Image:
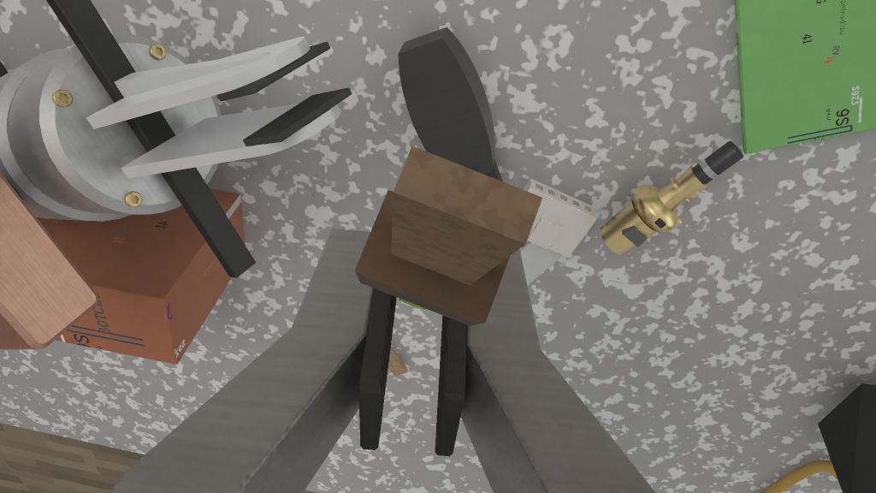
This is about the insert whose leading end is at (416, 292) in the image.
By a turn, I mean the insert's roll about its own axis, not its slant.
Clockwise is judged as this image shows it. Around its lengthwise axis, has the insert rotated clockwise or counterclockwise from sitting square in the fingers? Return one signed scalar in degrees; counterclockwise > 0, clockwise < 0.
-16
